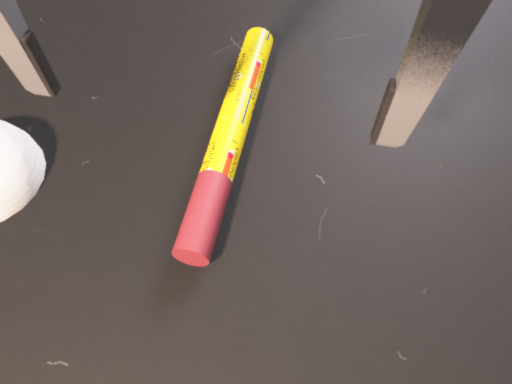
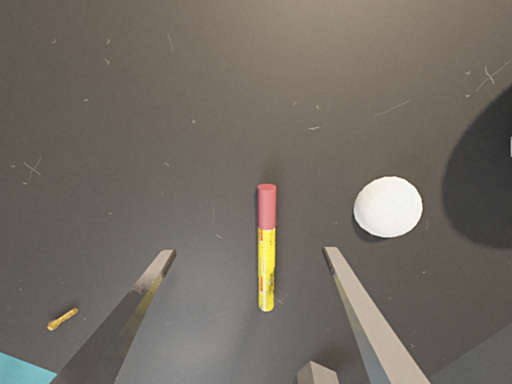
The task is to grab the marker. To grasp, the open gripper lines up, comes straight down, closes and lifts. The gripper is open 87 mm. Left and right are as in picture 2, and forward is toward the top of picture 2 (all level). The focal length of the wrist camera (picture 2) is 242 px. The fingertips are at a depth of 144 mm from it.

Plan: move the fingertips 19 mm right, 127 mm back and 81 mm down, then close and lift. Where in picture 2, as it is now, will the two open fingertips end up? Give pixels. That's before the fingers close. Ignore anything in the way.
[231, 303] and [310, 302]

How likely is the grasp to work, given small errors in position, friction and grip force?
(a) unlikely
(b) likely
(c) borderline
b
